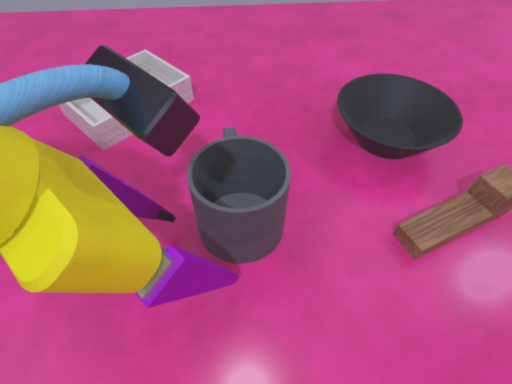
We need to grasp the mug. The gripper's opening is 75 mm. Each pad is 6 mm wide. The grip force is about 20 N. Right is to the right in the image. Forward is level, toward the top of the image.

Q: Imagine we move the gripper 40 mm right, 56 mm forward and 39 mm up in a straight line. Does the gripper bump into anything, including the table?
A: Yes.
